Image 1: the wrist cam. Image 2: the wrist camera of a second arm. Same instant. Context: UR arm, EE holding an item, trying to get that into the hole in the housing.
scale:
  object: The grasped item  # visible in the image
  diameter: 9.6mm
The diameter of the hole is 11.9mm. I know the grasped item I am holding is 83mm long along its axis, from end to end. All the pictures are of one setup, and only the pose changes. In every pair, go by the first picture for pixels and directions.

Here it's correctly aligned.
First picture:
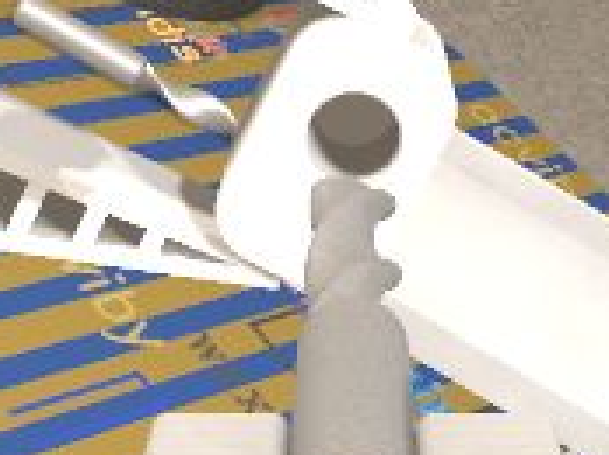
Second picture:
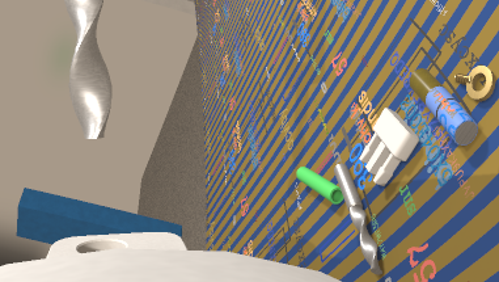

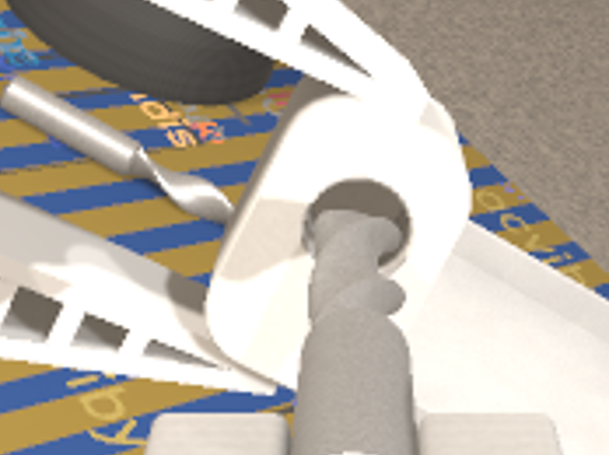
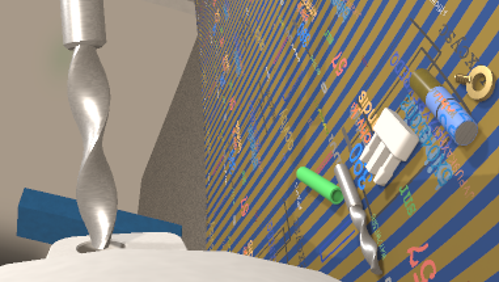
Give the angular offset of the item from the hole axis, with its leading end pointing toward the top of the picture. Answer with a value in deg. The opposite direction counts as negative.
-1

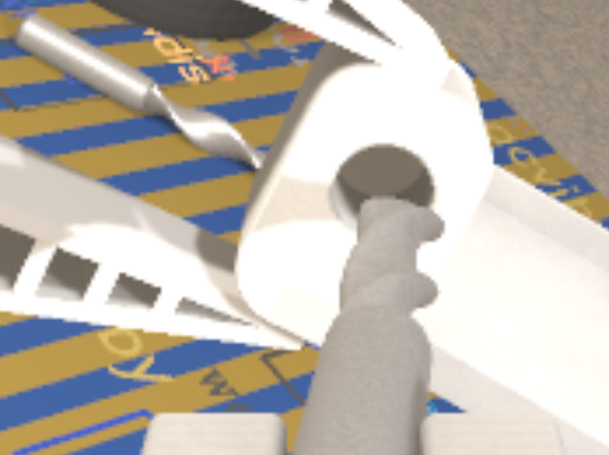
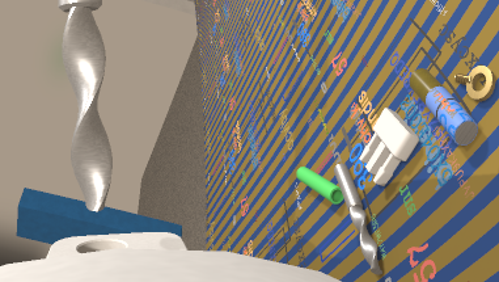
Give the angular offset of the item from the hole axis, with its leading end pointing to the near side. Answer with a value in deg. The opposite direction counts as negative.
-2

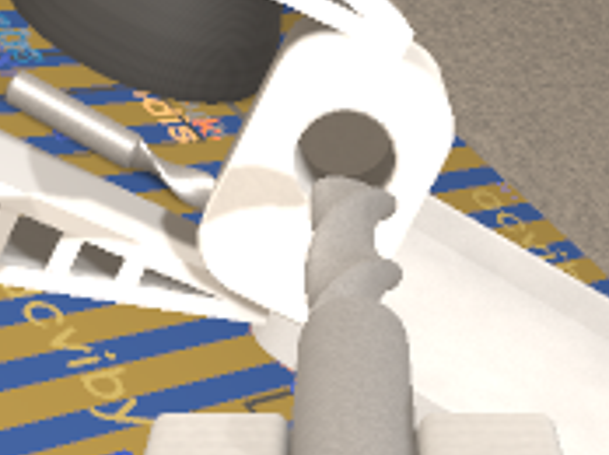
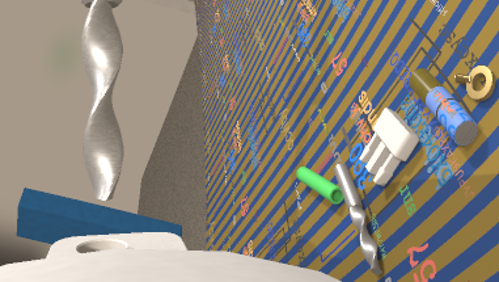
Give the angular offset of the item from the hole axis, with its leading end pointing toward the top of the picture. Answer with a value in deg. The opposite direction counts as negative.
4

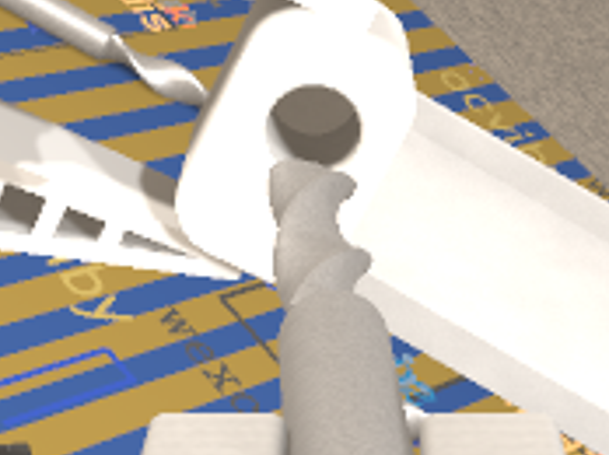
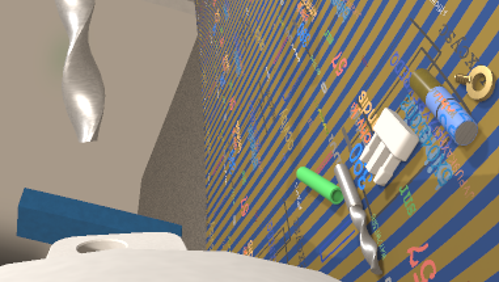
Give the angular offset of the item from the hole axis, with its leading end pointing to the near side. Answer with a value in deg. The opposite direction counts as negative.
0

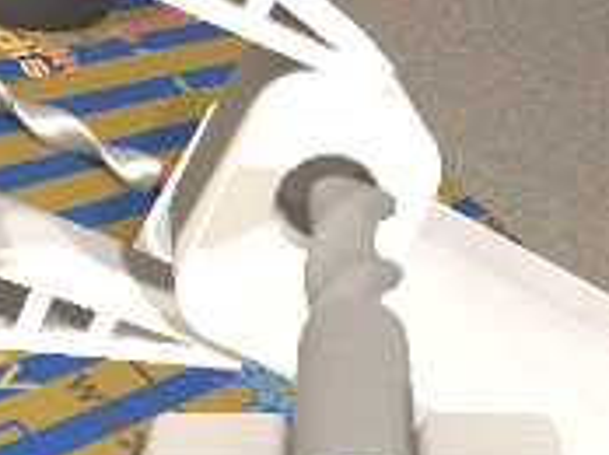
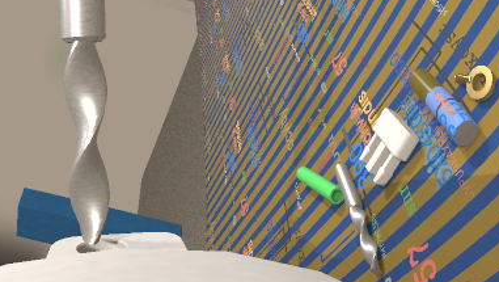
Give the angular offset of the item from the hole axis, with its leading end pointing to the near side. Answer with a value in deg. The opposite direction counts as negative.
-3
